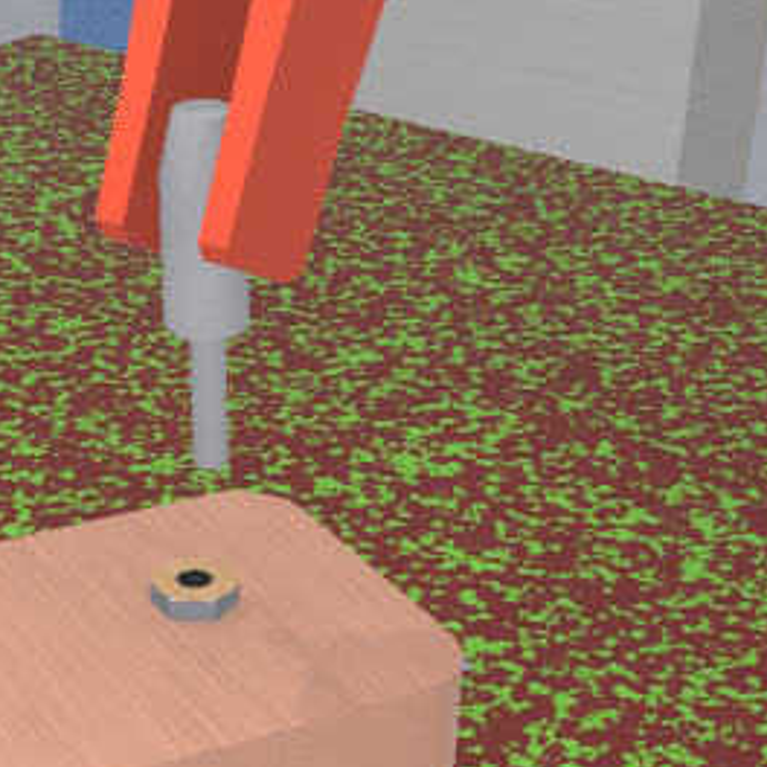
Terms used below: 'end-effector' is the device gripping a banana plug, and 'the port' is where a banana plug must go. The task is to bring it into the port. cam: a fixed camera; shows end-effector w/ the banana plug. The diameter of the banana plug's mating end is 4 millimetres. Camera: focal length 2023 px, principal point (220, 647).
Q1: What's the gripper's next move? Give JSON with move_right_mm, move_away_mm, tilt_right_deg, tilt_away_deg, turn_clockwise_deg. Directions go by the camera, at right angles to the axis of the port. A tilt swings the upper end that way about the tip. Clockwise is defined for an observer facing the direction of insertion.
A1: {"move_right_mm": -1.8, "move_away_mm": 0.8, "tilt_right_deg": 2, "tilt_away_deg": 3, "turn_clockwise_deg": 0}
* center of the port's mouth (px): (194, 579)
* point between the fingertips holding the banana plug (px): (197, 261)
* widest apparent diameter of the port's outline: 37 px
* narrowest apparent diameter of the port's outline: 18 px
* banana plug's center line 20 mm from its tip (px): (206, 305)
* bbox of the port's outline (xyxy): [175, 570, 213, 588]
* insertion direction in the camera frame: [-0.01, 0.85, 0.52]
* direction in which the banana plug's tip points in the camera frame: [0.02, 0.82, 0.57]
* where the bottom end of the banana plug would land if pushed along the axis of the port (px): (209, 582)
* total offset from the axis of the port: 2.0 mm
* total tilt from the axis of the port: 4 degrees
